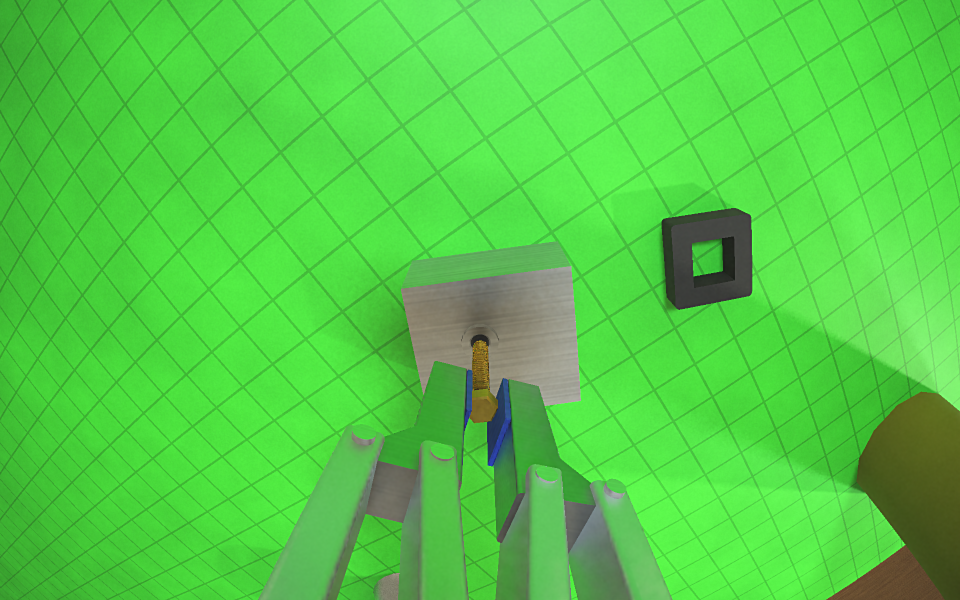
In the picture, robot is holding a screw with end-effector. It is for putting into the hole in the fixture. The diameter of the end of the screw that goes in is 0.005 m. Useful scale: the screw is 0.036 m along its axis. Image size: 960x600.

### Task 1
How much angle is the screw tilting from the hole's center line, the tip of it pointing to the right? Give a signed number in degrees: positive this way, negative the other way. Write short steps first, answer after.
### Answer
Tip at [480, 347]
30 mm back along its center line: [480, 398]
If it were straight, that would be at [480, 397]
The difference has a component of 0.2 px to the right
At about 3.81 px/mm, that's 0.2 / 3.81 = 0.1 mm
Its back end leans asin(0.1 / 30) = 0° that way
Answer: 0

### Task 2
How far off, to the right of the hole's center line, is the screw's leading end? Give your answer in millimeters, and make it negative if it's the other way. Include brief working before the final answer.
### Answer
Tip at [480, 347], hole at [480, 343]
Gap along the axis ≈ 3.2 mm
Pushed straight in, it lands at [480, 342]
Its miss has a component of 0.3 px to the right
Scale that way ≈ 3.13 px/mm
Offset = 0.3 / 3.13 = 0.1 mm
Answer: 0.1
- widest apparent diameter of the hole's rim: 19 px
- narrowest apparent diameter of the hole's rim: 17 px
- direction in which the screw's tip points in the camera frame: [0.00, -0.36, 0.93]
